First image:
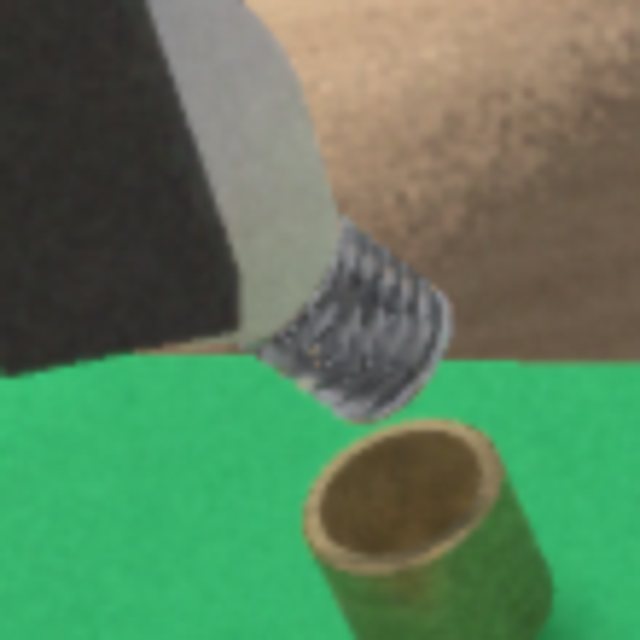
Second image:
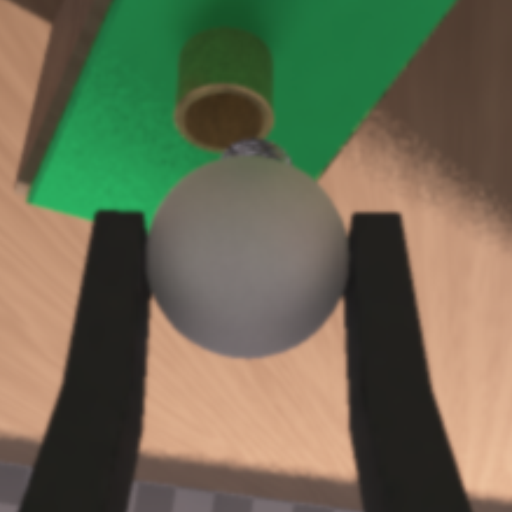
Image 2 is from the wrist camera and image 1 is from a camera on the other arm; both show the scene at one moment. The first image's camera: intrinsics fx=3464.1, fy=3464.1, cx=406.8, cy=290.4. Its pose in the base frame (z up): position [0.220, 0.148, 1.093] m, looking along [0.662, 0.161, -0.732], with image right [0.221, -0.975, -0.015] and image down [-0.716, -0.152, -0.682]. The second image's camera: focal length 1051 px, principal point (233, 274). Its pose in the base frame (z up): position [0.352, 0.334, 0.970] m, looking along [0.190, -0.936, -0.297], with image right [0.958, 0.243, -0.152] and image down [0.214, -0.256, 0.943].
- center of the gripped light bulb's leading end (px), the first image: (397, 358)
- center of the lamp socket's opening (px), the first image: (399, 491)
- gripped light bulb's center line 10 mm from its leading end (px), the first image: (299, 286)
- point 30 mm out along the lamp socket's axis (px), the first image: (255, 183)
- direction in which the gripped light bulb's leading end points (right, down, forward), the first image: [0.69, 0.52, 0.50]
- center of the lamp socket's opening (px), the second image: (223, 121)
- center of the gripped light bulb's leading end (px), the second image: (255, 171)
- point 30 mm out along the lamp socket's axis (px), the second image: (217, 278)
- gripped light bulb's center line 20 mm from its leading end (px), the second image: (249, 231)
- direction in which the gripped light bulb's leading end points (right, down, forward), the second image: [0.05, -0.50, 0.87]
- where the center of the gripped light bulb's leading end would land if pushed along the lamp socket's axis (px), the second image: (255, 133)
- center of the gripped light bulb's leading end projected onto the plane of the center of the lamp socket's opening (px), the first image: (431, 435)
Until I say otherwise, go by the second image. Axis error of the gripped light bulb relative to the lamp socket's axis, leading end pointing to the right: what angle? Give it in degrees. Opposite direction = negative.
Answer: 2
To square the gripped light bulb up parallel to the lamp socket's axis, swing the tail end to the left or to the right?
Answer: right
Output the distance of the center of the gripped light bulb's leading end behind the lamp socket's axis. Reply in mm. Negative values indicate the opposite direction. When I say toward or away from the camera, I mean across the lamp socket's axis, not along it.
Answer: 2.6
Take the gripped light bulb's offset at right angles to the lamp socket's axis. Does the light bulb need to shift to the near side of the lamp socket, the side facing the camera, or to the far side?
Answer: near
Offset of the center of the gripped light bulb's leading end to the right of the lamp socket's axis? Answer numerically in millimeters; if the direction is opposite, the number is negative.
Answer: 5.0
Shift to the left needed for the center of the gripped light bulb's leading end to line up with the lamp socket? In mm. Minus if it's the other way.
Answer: 5.0
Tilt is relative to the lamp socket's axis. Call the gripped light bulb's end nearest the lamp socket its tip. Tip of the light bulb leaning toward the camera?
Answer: No
